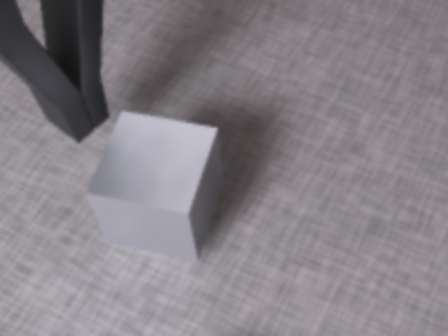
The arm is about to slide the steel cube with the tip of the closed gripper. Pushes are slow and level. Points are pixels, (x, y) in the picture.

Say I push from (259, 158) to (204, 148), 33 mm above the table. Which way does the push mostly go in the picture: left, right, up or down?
left

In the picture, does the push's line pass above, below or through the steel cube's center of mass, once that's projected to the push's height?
Above it

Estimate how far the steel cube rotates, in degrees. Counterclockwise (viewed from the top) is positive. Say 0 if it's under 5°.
24
